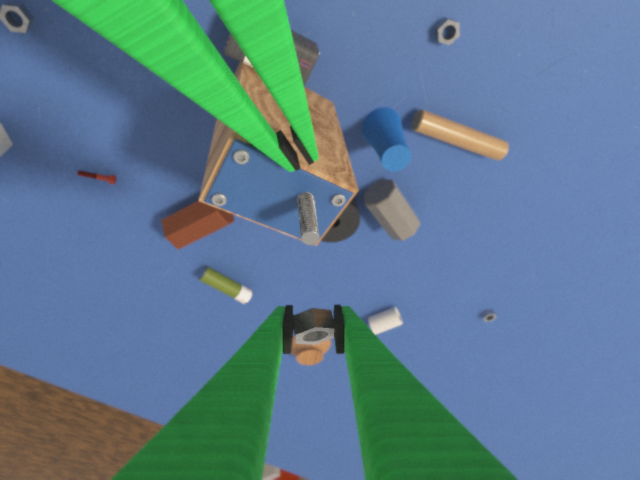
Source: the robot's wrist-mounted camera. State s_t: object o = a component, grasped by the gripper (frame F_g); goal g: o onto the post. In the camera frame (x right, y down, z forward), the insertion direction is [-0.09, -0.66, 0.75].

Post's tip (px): [310, 238]
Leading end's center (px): [311, 317]
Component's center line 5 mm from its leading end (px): [314, 331]
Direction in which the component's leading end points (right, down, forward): [-0.18, -0.81, 0.56]
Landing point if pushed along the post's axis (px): [303, 230]
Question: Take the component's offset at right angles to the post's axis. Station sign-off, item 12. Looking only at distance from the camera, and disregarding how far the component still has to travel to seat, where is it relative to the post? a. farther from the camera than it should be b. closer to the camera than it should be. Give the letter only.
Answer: b
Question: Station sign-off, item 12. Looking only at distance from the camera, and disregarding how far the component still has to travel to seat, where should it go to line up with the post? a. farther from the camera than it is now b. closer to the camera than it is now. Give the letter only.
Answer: a
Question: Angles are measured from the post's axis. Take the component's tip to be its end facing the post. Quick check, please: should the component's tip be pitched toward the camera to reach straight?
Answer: No
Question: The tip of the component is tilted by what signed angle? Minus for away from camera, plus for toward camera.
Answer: +14°
